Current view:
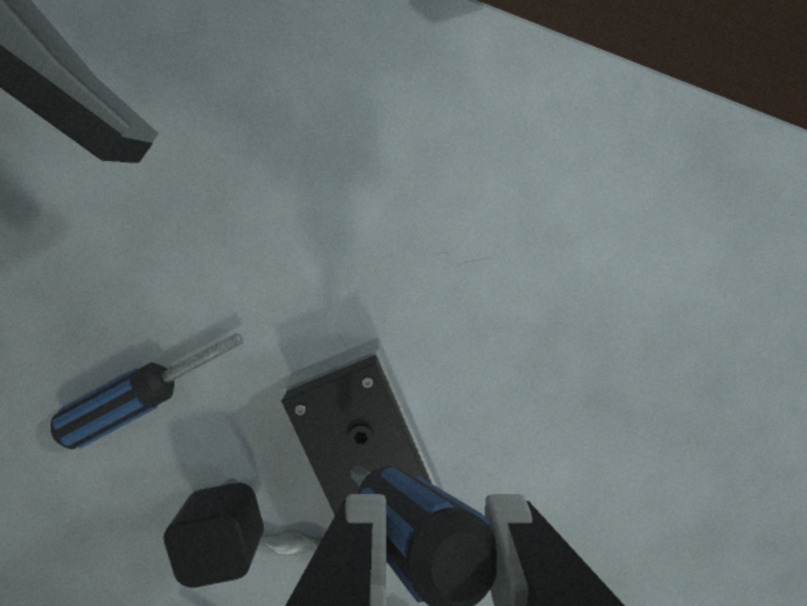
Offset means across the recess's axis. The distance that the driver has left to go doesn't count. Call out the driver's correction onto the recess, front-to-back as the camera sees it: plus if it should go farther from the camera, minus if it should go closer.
-3.4 mm
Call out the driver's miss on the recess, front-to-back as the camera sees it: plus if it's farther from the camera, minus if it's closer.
+3.4 mm
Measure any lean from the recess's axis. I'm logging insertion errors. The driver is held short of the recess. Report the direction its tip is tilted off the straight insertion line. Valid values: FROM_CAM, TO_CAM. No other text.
FROM_CAM
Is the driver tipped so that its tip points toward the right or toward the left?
Its tip points toward the left.
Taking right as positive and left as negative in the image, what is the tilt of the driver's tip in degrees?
-13°
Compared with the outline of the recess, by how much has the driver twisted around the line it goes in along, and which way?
Clockwise, 23°.
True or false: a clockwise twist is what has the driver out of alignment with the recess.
True
